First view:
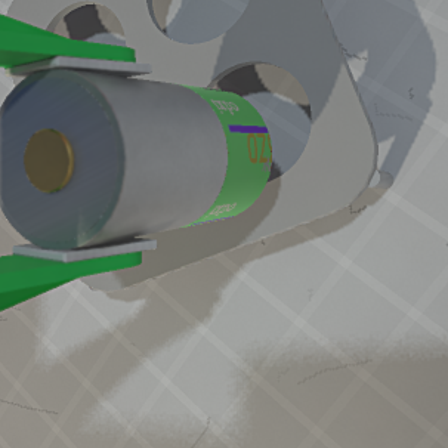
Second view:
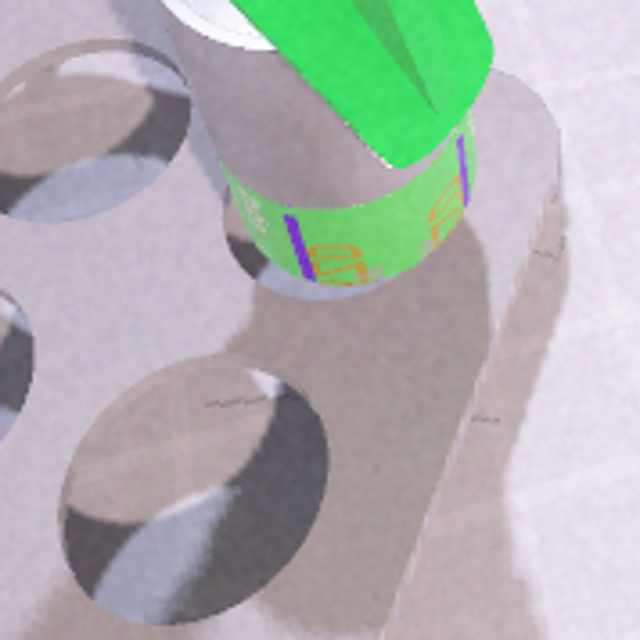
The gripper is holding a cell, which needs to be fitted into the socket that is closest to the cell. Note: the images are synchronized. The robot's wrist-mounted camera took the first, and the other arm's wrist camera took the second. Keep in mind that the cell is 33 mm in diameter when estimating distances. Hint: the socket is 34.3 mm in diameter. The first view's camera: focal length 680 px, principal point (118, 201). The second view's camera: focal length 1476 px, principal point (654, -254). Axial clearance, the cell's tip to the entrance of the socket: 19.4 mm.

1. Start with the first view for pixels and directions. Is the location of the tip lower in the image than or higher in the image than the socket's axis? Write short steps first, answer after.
Tip at (211, 155), socket at (249, 123)
Gap along the axis ≈ 19.4 mm
Pushed straight in, it lands at (239, 160)
Its miss has a component of 37.8 px down in the image
Scale that way ≈ 3.64 px/mm
Offset = 37.8 / 3.64 = 10.4 mm
Answer: Lower
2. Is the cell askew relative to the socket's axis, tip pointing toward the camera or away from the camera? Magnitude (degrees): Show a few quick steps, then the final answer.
If it were straight, the cell would be seen about 24° from end-on
It's seen about 28° from end-on
Its tail end leans 28 - 24 = 4° away from the camera, so its tip points toward the camera
Answer: Toward, 4°
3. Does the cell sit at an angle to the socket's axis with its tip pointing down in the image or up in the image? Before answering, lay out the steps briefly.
Tip at (211, 155)
50 mm back along its center line: (88, 159)
If it were straight, that would be at (105, 136)
The difference has a component of 26.6 px down in the image
At about 5.2 px/mm, that's 26.6 / 5.2 = 5.1 mm
Its tail end leans asin(5.1 / 50) = 6° that way, so its tip points up in the image
Answer: Up
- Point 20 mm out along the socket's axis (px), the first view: (221, 114)
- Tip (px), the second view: (358, 170)
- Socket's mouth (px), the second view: (337, 194)
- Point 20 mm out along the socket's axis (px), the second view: (320, 118)
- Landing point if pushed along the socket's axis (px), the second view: (372, 243)
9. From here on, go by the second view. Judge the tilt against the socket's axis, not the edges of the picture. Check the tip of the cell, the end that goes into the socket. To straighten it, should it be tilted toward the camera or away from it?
Toward the camera
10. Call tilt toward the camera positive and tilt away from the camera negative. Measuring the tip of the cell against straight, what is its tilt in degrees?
-7°
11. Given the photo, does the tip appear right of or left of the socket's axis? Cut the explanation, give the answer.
Right
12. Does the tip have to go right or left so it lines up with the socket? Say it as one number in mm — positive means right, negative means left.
-3.5
